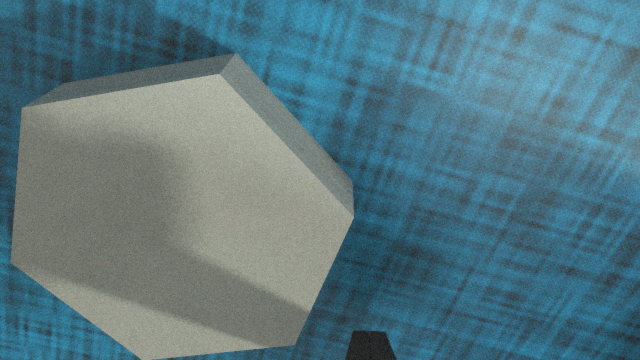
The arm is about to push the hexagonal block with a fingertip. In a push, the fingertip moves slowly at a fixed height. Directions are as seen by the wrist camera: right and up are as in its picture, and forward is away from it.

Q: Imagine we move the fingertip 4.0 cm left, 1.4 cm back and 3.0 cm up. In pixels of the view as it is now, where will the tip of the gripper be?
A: (190, 223)

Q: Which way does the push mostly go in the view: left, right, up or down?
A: left

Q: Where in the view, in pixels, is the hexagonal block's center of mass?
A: (185, 220)

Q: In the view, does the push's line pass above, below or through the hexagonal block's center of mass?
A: Through it

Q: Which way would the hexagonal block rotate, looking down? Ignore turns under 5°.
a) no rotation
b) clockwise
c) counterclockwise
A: a
